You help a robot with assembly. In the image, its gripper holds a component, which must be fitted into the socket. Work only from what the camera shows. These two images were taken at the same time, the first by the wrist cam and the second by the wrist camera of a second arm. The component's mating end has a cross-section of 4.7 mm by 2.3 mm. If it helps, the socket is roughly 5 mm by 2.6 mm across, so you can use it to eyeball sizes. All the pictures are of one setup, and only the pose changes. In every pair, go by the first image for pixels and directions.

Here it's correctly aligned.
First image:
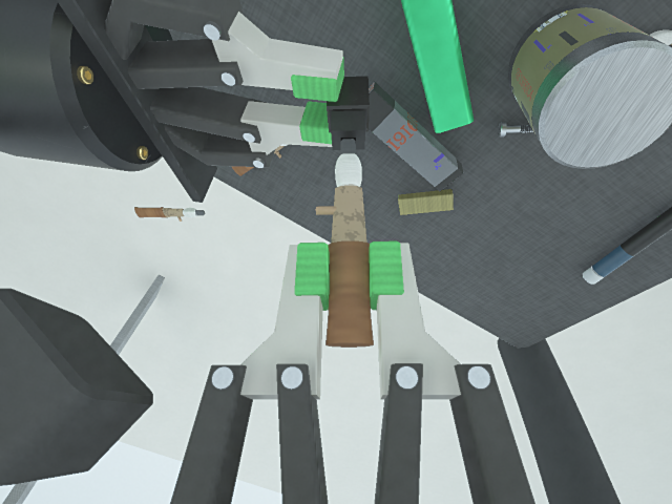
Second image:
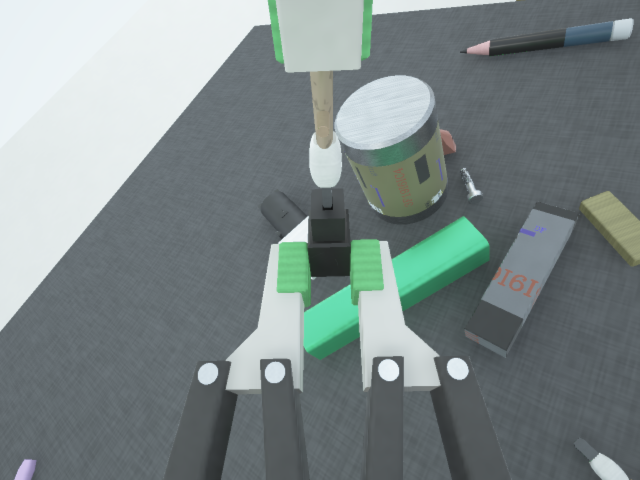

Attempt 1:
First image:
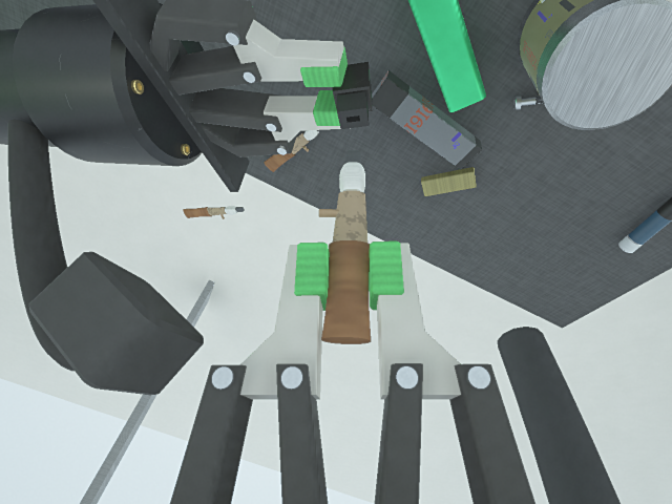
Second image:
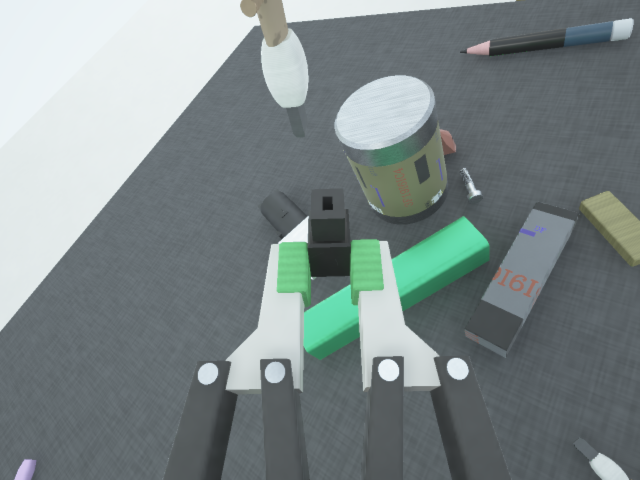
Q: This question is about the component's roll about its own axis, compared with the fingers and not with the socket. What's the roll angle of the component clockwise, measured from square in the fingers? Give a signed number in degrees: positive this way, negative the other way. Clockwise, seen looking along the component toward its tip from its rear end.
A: 0

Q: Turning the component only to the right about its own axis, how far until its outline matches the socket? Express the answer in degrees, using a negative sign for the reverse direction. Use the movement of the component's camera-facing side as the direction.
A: -7

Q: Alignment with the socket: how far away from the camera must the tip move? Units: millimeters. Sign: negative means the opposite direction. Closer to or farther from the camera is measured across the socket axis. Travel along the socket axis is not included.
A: 4.8

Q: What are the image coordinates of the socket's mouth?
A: [353, 119]

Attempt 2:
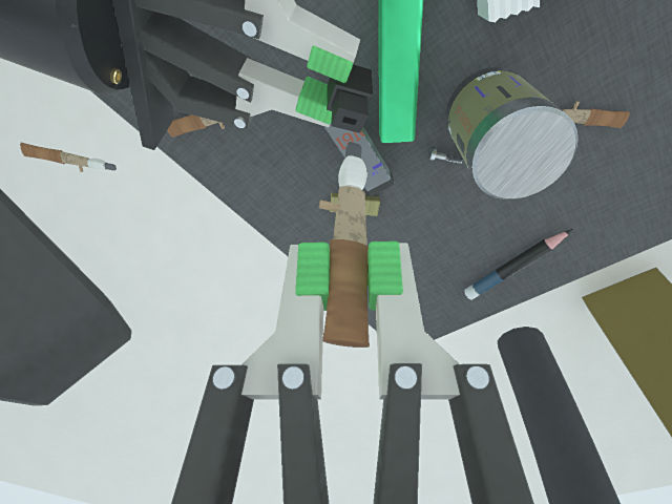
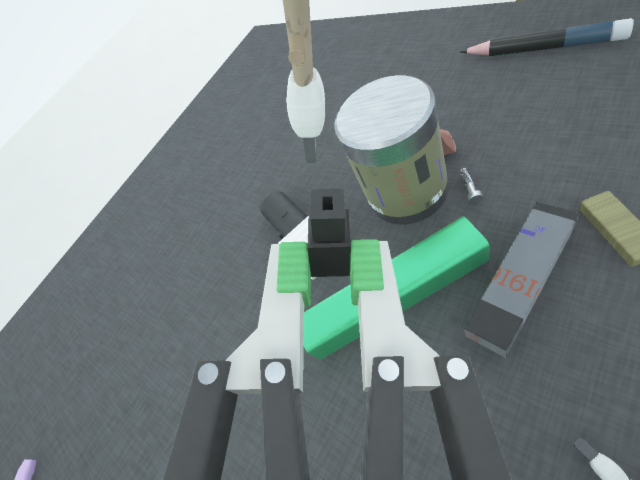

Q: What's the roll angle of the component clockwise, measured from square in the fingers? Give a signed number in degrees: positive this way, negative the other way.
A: 20

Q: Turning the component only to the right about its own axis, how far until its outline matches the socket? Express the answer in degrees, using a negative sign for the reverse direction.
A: 0

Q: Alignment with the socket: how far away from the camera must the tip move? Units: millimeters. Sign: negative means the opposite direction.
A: 2.9

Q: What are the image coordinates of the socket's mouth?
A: [349, 120]
